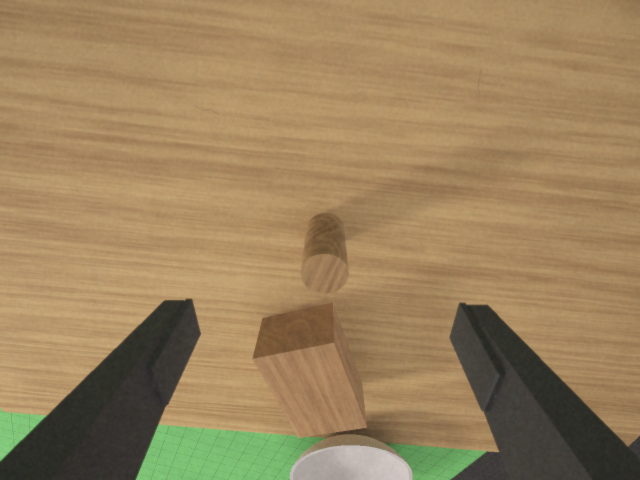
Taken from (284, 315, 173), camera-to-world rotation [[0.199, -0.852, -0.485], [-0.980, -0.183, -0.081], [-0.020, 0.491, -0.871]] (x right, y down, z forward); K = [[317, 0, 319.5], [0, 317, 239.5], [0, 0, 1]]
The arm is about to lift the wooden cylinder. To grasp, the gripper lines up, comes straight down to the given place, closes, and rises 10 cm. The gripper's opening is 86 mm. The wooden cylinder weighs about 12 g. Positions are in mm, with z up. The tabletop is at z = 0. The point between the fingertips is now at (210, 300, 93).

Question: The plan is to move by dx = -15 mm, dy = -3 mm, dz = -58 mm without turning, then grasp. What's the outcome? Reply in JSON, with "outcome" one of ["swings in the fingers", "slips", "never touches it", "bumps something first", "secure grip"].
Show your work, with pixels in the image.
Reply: Open fingertips: (242, 259) and (408, 261)
Their height above the table: 35 mm
Way in: clear.
The fingers overlap it by 11 mm from their tips.
Width at the pads: 23 mm
Once gripped, the pads press on it head-on.
Weight: about 12 g
Center of mass: (324, 249), 1 mm horizontally from the middle of where it's gripped
The pads can hold that.
Answer: {"outcome": "secure grip"}

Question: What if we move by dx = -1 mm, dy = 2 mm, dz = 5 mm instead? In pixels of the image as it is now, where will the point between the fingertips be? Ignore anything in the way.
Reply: (316, 331)

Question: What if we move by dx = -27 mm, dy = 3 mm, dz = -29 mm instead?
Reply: (306, 316)
